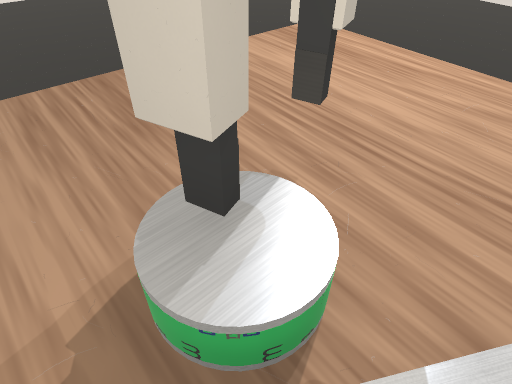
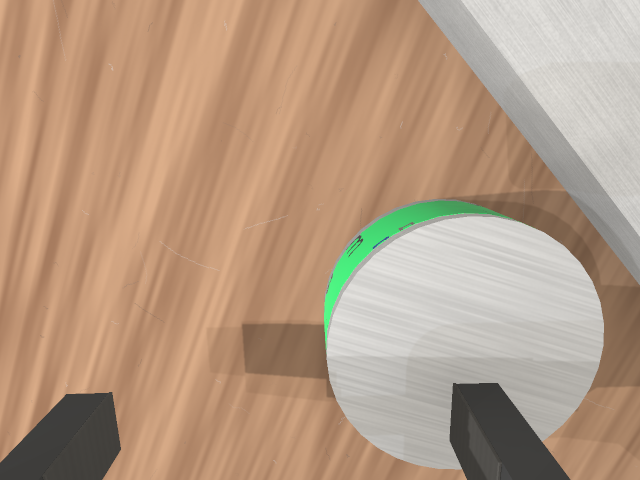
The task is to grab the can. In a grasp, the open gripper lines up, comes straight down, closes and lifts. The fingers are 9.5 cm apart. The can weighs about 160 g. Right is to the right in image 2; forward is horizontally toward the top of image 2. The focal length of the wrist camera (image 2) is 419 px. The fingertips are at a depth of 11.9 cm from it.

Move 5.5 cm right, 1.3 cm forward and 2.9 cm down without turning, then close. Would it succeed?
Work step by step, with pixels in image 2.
Open fingertips: (310, 332) and (584, 325)
Their height above the table: 1.8 cm
Way in: clear.
The fingers overlap it by 1.7 cm from their tips.
Width at the pads: 8.4 cm
Once gripped, the pads press on it head-on.
Weight: about 160 g
Center of mass: (447, 327), 0.0 cm horizontally from the middle of where it's gripped
The pads can hold that.
Answer: Yes
